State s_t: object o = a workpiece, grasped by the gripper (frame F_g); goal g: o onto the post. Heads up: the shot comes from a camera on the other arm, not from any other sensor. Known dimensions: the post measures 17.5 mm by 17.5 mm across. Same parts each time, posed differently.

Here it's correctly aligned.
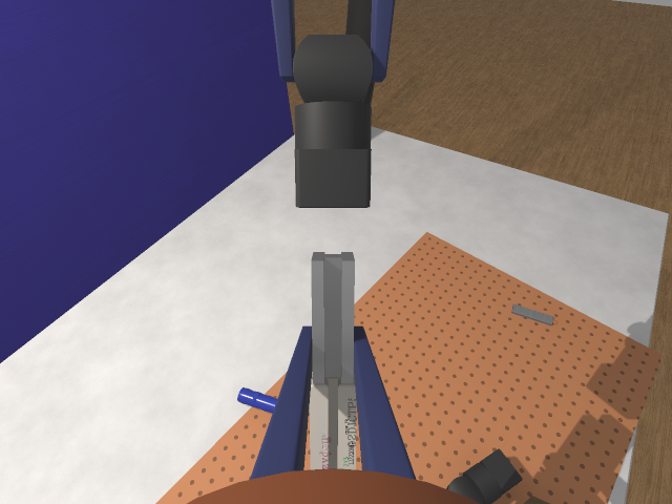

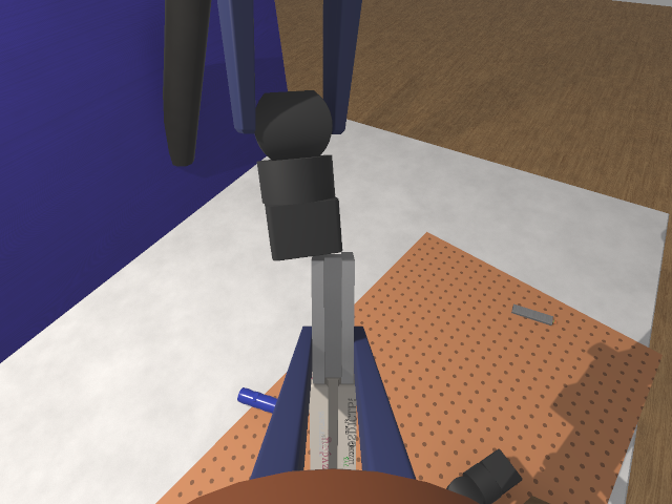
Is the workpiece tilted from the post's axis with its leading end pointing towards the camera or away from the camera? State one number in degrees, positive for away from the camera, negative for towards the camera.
4
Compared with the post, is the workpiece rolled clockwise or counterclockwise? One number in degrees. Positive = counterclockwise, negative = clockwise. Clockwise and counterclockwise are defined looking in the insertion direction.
11
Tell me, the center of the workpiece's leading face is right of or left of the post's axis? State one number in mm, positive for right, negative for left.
-12.1
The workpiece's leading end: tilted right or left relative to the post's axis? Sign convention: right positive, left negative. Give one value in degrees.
5
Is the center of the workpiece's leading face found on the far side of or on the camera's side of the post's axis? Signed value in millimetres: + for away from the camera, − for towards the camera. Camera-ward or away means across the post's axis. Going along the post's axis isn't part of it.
3.0
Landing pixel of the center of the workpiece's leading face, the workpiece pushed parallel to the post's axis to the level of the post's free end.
(304, 254)
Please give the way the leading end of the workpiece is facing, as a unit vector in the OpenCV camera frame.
[0.08, 0.95, 0.29]
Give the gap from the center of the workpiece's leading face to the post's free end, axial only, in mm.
2.9 mm

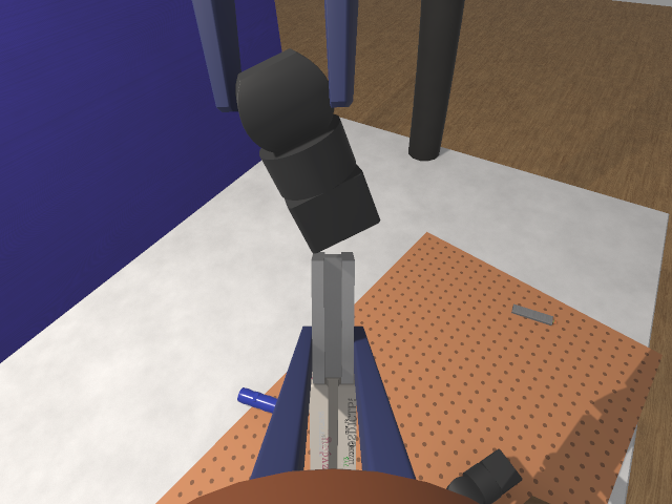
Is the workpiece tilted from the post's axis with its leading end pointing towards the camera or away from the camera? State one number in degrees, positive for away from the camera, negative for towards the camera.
27
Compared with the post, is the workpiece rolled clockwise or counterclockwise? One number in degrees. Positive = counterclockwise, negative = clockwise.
10
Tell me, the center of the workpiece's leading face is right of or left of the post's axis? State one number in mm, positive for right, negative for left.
1.9
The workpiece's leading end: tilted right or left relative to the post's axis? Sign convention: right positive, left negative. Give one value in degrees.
21
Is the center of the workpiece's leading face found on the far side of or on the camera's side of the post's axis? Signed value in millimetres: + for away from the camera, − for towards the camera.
-6.2
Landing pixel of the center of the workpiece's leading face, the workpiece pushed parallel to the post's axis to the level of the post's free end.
(337, 259)
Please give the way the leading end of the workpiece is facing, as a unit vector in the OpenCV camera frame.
[0.36, 0.72, 0.59]
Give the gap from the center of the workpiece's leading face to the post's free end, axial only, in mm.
15.6 mm
